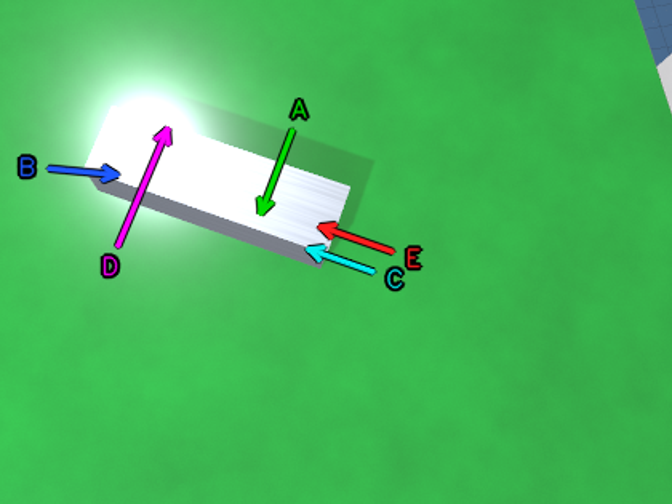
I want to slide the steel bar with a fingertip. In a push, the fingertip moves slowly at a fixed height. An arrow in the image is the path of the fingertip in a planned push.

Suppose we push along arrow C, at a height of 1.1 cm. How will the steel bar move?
It slides along with almost no turn.
